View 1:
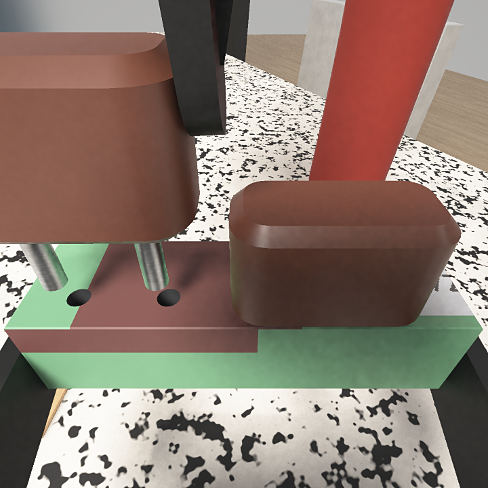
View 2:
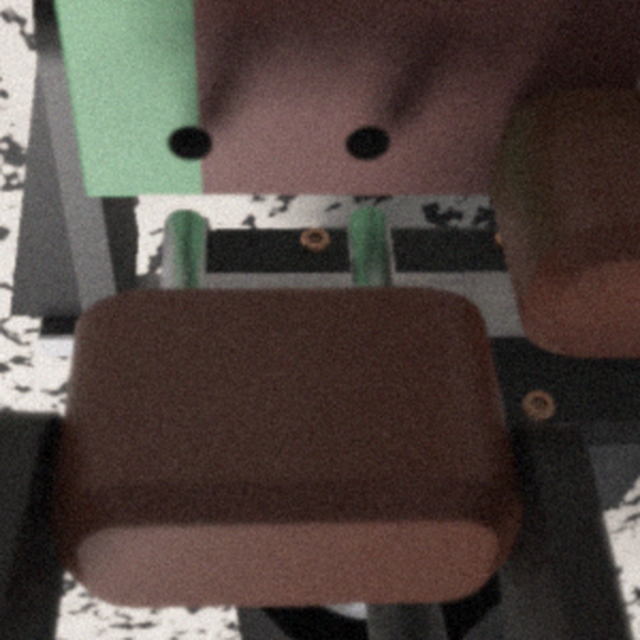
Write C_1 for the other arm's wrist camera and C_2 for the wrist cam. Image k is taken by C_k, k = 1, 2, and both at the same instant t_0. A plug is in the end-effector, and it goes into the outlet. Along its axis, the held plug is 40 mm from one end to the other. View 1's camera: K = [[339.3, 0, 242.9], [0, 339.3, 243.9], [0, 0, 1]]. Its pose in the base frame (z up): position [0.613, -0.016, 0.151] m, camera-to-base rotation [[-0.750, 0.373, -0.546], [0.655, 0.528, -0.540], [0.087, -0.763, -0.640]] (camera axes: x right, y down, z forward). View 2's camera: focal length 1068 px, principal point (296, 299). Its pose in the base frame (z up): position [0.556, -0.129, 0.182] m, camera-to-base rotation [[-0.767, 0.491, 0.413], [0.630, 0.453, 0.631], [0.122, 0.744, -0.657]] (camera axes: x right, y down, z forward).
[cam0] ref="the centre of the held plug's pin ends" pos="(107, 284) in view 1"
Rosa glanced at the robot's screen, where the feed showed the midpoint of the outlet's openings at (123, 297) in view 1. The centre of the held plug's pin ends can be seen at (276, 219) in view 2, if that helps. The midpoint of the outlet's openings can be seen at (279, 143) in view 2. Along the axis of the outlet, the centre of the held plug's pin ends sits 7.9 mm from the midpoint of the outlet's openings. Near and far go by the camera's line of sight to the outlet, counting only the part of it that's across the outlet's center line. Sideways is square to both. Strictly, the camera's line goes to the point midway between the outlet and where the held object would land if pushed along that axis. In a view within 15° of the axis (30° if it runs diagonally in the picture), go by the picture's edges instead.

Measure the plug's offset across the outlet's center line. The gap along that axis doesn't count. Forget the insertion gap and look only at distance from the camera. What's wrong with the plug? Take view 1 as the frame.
Too close to the camera.
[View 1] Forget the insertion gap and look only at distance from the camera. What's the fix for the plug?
Move it away from the camera.
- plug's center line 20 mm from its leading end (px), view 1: (72, 192)
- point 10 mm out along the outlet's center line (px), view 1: (112, 263)
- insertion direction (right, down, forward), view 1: [0.00, 0.76, 0.64]
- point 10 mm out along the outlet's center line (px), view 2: (281, 208)
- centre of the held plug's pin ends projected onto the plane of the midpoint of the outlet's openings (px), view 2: (275, 169)
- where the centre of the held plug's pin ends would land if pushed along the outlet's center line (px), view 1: (117, 311)
